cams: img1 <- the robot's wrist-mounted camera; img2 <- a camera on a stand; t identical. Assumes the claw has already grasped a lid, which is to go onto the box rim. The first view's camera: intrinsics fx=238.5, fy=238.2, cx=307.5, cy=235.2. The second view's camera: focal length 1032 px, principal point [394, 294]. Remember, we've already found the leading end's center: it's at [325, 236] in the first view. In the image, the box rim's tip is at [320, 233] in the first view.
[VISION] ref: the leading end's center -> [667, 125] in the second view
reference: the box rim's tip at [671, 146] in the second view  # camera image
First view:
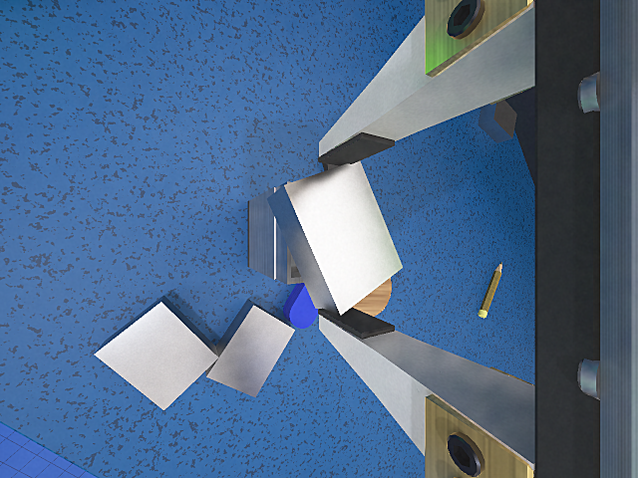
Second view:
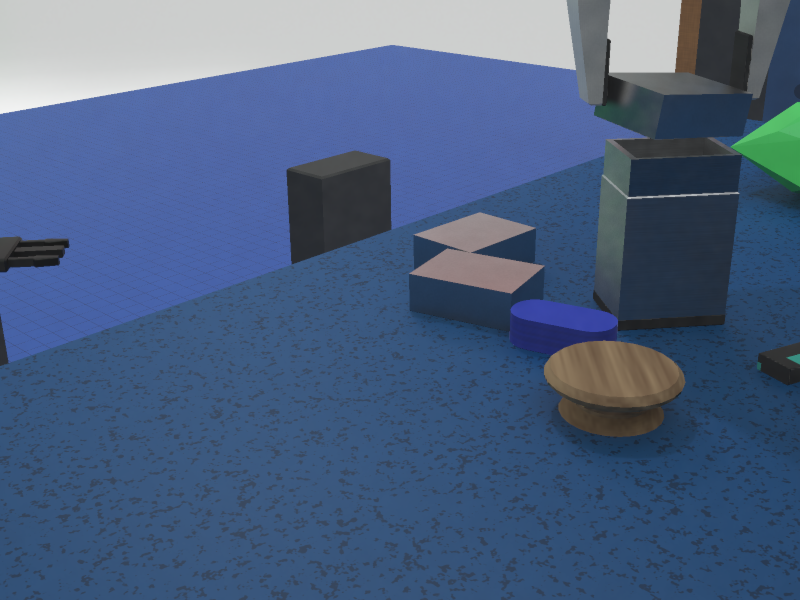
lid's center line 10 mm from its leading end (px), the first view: [337, 234]
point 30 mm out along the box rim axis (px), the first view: [358, 232]
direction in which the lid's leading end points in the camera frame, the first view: [-0.48, 0.12, 0.87]
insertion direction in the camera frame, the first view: [-0.45, 0.00, 0.89]
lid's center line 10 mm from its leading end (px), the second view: [672, 103]
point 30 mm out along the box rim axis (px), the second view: [678, 78]
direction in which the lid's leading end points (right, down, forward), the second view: [-0.11, 0.91, 0.39]
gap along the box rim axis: 8.9 mm
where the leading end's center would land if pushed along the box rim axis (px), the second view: [665, 145]
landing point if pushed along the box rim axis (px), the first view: [316, 236]
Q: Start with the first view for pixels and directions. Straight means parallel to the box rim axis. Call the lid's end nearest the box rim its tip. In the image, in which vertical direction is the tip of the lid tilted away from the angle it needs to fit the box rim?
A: Down
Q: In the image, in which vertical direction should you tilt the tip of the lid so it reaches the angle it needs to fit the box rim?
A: Up
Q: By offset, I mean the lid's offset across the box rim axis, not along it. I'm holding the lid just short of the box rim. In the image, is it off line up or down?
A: down
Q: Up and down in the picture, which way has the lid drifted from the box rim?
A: Down
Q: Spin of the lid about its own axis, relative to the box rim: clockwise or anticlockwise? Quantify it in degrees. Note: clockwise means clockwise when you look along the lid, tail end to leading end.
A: 23.2 degrees anticlockwise
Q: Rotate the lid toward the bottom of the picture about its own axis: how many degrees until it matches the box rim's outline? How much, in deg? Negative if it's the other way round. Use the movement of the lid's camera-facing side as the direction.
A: -23.2
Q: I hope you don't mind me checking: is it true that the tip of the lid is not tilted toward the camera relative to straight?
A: No
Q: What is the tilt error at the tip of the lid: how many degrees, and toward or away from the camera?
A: 1.8° toward the camera
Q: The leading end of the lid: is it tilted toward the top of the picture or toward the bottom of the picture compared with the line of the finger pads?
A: down
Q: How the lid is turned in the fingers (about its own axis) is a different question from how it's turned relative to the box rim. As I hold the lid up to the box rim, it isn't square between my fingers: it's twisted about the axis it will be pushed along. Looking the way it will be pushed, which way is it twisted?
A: Counterclockwise
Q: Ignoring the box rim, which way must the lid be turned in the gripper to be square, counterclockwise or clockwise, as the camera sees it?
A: It must be turned clockwise in the gripper.
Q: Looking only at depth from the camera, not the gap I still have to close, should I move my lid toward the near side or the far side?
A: Toward the far side.
